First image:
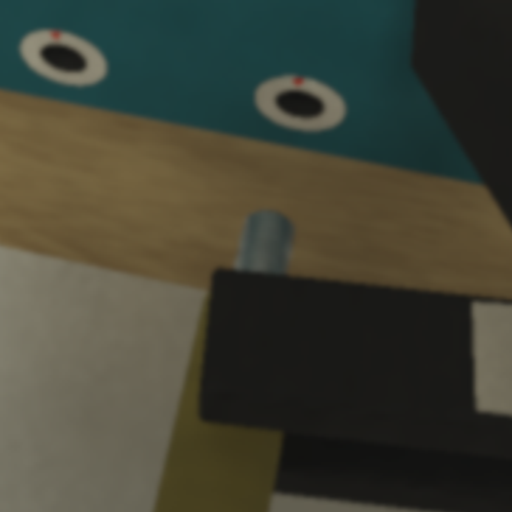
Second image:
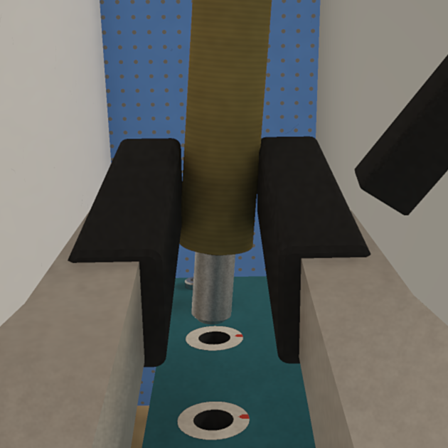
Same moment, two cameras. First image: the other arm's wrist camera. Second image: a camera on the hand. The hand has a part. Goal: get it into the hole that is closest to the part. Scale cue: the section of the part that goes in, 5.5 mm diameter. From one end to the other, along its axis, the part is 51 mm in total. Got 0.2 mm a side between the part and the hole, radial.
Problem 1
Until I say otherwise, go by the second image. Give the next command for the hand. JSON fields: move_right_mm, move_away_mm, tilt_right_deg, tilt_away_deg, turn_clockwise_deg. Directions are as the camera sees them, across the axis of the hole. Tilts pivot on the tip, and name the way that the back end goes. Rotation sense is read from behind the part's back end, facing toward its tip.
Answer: {"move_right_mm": 0.1, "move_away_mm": -0.5, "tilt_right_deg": -5, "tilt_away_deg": 0, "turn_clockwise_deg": 0}
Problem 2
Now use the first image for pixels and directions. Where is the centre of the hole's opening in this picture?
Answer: (299, 104)
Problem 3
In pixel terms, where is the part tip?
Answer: (271, 220)
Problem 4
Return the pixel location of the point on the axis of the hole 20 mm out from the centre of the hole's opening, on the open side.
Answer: (267, 261)
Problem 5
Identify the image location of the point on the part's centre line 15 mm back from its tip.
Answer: (244, 347)
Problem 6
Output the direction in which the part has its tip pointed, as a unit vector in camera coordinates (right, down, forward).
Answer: [0.22, -0.72, 0.66]
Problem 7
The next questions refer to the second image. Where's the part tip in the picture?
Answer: (210, 318)
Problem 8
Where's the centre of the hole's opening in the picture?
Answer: (213, 420)
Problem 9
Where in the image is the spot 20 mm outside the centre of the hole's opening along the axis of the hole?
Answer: (211, 287)
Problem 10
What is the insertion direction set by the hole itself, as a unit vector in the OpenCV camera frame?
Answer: [0.01, 0.98, 0.21]
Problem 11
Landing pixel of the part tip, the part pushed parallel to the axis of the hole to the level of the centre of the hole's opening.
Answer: (212, 418)
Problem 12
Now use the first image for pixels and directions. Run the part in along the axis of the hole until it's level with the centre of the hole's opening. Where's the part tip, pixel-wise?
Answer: (295, 103)
